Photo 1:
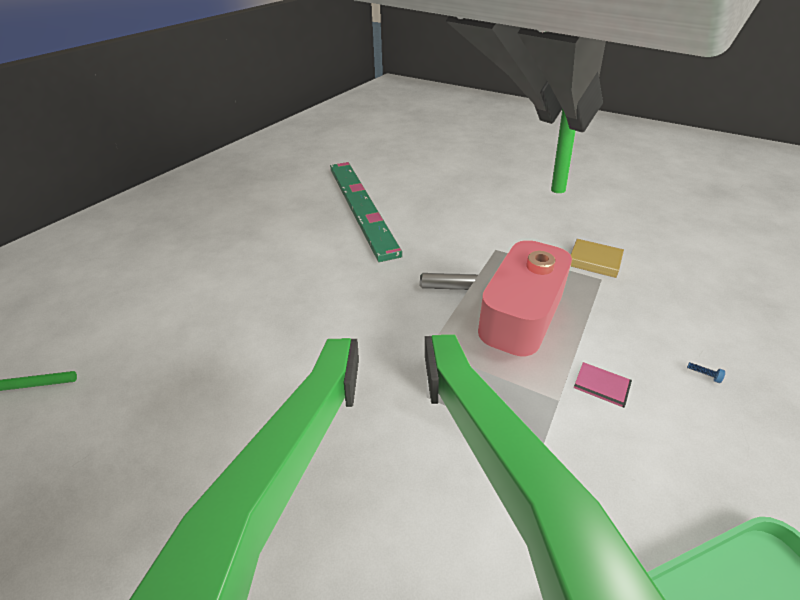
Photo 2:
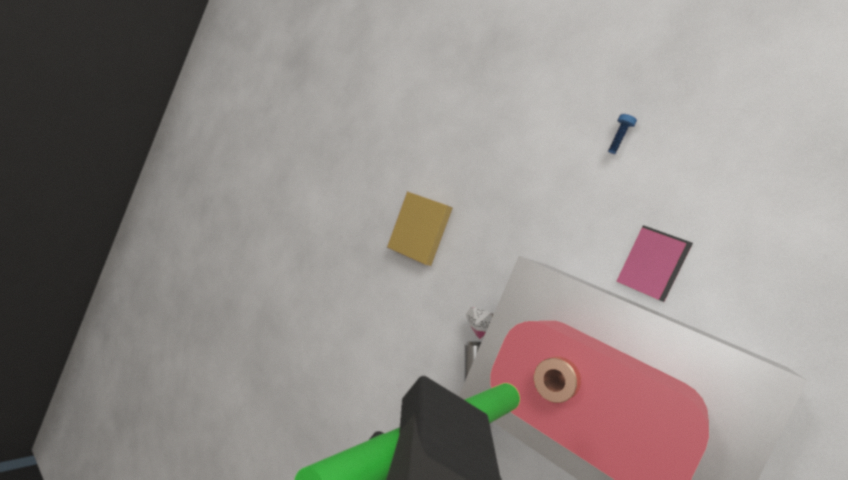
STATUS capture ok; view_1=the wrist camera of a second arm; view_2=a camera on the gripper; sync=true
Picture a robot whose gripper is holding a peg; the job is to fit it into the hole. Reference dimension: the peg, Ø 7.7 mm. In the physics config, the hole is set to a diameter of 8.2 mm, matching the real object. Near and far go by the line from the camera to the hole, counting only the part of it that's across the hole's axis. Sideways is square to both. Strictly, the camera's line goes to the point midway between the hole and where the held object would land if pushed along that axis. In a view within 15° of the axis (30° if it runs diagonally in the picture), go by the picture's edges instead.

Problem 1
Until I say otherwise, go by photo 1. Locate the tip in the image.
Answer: [558, 190]

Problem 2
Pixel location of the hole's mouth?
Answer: [541, 258]

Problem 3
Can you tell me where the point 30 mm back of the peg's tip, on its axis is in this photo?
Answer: [566, 134]

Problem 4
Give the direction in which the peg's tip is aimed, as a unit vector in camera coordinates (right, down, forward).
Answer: [0.08, 0.79, 0.61]

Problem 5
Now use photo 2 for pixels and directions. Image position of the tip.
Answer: [507, 396]

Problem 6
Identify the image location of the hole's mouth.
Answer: [554, 380]

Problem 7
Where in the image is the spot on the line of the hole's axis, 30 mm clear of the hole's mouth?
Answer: [527, 392]

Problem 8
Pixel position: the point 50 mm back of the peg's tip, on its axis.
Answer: [399, 449]

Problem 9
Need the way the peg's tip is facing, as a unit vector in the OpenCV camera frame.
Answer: [0.57, 0.08, 0.82]

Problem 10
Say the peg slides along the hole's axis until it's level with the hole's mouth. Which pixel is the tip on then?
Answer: [552, 378]

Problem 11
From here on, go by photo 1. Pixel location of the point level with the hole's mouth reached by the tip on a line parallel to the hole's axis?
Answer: [542, 257]

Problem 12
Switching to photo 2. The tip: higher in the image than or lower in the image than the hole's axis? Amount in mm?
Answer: Higher, 1.0 mm

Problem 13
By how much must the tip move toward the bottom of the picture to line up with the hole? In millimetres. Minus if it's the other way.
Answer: +1.0

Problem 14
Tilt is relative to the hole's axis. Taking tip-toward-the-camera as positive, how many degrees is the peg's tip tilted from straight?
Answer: 4 degrees

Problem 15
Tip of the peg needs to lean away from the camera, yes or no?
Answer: Yes

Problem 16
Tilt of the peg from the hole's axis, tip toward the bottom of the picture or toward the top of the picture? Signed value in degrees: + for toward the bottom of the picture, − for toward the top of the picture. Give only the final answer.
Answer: -1
